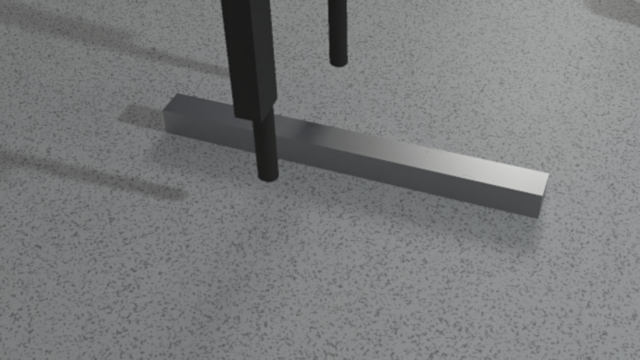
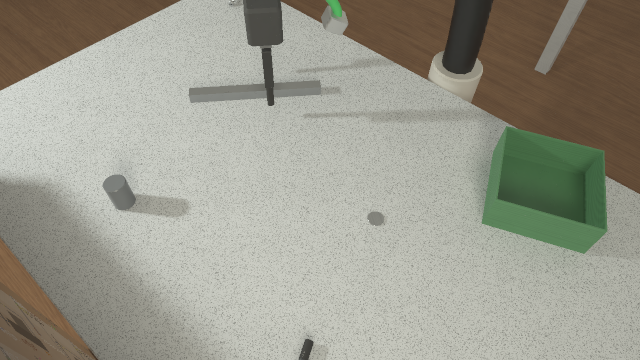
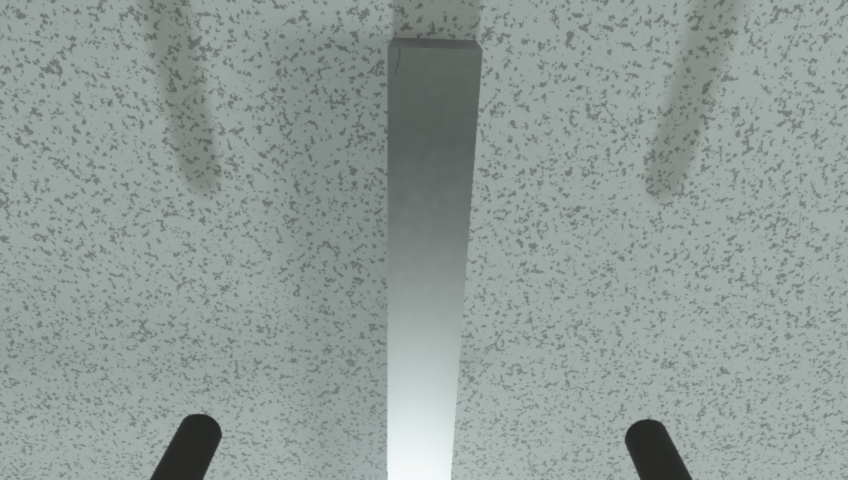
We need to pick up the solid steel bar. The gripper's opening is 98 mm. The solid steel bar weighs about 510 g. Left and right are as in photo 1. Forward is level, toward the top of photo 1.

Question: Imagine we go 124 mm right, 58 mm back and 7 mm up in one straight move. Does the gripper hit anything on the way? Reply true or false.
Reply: false
